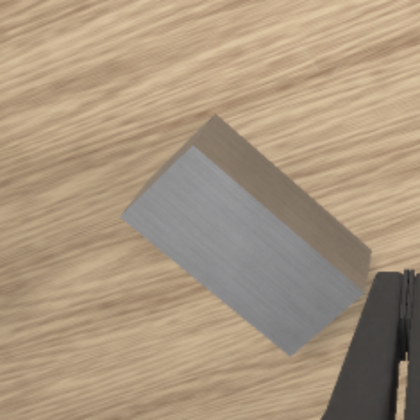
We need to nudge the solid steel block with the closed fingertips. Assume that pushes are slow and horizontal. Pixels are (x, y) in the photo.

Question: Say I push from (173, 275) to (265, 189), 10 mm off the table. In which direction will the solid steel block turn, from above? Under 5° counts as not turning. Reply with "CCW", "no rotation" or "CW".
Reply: CW
